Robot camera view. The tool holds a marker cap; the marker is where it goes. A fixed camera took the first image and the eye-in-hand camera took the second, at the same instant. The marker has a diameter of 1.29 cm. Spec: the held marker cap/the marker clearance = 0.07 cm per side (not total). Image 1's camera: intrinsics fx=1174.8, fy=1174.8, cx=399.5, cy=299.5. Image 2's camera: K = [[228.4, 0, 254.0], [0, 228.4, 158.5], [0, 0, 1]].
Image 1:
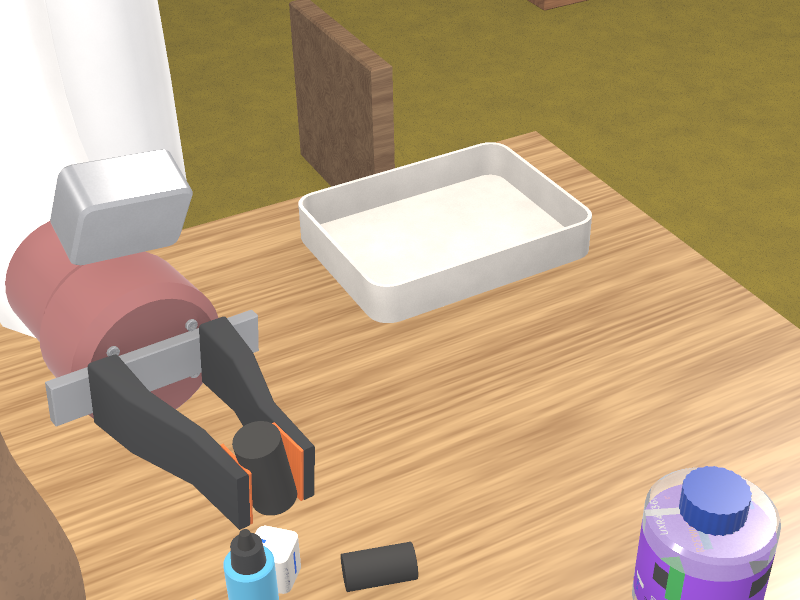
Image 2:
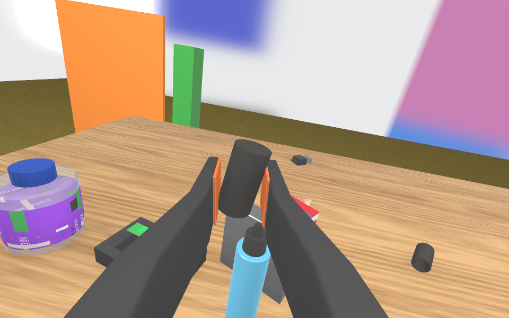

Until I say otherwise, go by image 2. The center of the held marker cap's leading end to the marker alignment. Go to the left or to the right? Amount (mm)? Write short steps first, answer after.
Lower end at (233, 207), marker at (258, 224)
Gap along the axis ≈ 8.9 mm
Pushed straight on, it lands at (231, 222)
Its miss has a component of 27.5 px to the left
Scale that way ≈ 2.02 px/mm
Offset = 27.5 / 2.02 = 13.6 mm
Answer: 13.6 mm right

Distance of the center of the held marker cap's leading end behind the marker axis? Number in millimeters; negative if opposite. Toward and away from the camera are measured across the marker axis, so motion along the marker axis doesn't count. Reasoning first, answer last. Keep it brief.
Image 2: lower end at (233, 207), marker at (258, 224)
Image 1: lower end at (274, 497), marker at (244, 533)
Let g be the gap along the axis, d the offset away from image 2's camera, and s the offset to the right in image 2
s ≈ -13.6 mm
In image 2 it looks 5.2 mm out along the axis: 0.78 g + 0.62 d + 0.05 s = 5.2
In image 1 it looks 10.8 mm out along the axis: 0.69 g - 0.69 d - 0.24 s = 10.8
Solving: g = 9.0 mm, d = -1.9 mm
Answer: -1.9

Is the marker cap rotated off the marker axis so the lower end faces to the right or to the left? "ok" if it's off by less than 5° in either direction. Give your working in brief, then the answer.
Lower end at (233, 207)
30 mm back along its center line: (252, 150)
If it were straight, that would be at (242, 149)
The difference has a component of 10.3 px to the right
At about 2.33 px/mm, that's 10.3 / 2.33 = 4.4 mm
Its back end leans asin(4.4 / 30) = 8° that way, so its lower end points to the left
Answer: Left

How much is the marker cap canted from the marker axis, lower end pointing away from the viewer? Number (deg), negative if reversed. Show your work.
If it were straight, the marker cap would be seen about 55° from end-on
It's seen about 57° from end-on
Its back end leans 57 - 55 = 2° away from the viewer, so its lower end points toward the viewer
Answer: -2

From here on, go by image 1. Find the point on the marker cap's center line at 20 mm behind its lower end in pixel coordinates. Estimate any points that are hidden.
(263, 461)

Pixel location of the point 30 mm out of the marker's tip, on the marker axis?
(236, 472)

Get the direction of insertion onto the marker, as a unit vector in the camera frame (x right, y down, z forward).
[0.02, 0.81, 0.59]

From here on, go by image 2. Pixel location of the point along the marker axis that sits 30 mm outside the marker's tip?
(269, 171)

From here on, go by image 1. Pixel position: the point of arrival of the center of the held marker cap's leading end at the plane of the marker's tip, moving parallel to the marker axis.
(276, 514)
